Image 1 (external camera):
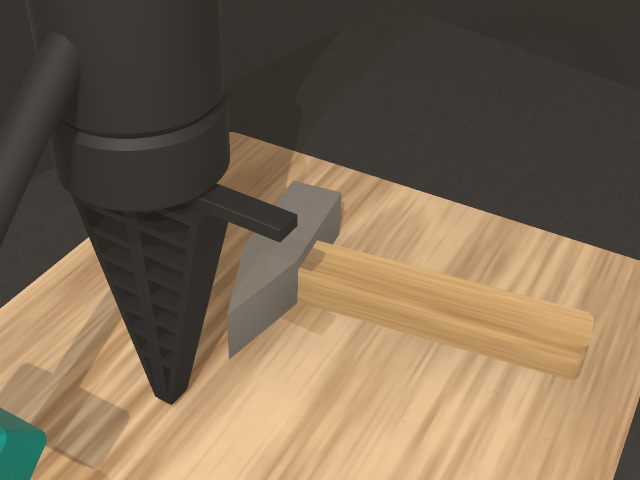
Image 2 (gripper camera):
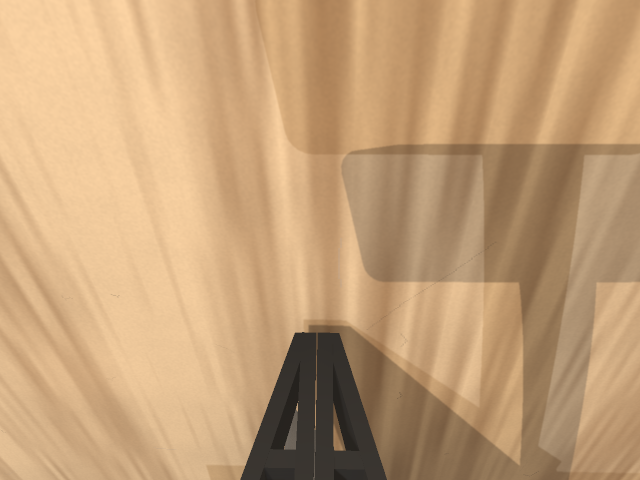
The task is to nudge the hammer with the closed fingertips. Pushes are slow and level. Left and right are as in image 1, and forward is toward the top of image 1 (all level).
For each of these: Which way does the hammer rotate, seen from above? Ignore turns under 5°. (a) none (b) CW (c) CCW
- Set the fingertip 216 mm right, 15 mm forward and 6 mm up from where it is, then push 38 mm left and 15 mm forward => a
